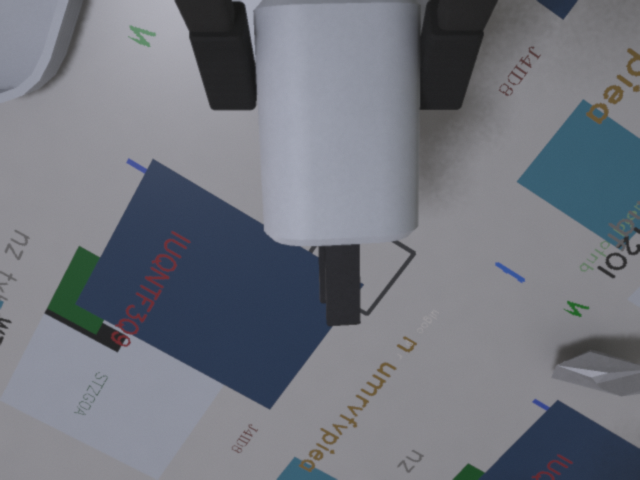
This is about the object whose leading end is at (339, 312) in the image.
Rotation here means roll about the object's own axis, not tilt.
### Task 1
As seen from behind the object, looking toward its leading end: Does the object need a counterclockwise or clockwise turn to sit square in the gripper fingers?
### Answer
clockwise
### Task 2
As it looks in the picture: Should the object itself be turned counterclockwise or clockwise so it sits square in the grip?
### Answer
clockwise
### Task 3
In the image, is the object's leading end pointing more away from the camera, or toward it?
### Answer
away
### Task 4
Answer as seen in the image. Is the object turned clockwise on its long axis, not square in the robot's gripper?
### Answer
no
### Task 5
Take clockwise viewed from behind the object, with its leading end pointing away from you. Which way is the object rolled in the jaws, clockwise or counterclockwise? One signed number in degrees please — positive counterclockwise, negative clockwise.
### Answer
7
